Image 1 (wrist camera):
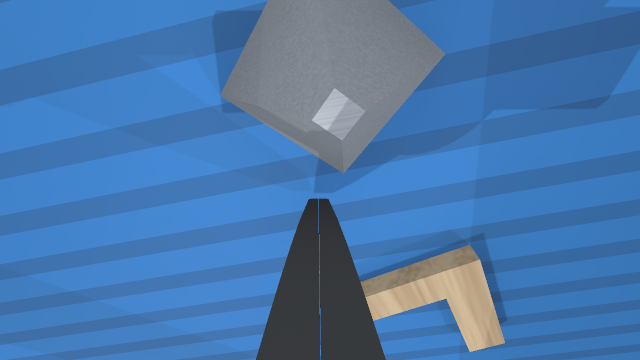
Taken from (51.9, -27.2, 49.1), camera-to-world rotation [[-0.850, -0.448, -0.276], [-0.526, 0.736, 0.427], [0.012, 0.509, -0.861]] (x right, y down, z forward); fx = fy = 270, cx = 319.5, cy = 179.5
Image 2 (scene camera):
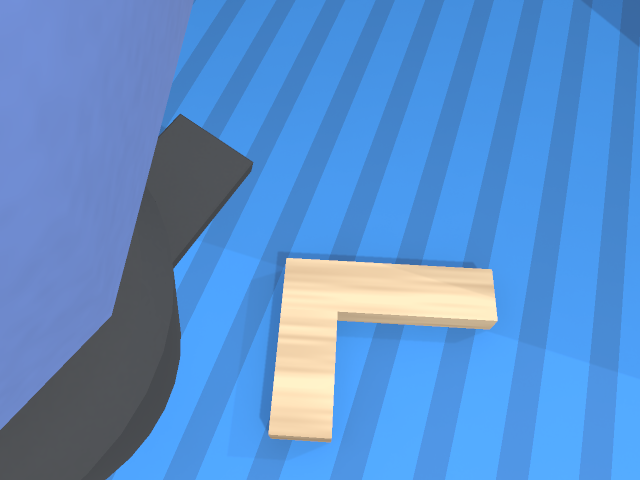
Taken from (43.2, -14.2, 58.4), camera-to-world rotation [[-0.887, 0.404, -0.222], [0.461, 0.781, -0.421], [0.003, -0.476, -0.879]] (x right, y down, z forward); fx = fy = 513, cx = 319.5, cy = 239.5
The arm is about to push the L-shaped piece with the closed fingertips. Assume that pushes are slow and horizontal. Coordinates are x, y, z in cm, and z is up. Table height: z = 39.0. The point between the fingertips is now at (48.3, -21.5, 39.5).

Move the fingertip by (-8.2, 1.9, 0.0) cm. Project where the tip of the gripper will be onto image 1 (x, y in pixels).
(428, 289)

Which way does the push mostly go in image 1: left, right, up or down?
right

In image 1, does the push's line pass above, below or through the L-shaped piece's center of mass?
Through it

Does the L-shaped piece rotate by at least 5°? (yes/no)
no

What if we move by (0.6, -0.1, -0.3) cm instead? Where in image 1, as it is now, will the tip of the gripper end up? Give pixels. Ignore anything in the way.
(309, 190)
